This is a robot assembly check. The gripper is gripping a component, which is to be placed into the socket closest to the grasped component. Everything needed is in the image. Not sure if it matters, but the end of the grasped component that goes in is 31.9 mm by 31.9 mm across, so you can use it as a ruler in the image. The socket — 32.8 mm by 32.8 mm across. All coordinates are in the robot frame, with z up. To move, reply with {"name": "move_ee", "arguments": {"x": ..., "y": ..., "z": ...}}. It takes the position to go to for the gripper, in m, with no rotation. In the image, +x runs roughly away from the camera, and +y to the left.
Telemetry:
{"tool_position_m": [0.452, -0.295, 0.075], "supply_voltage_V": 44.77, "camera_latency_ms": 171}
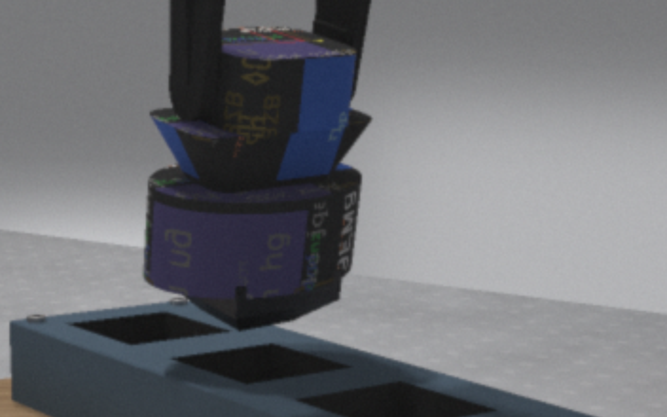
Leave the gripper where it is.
{"name": "move_ee", "arguments": {"x": 0.452, "y": -0.295, "z": 0.075}}
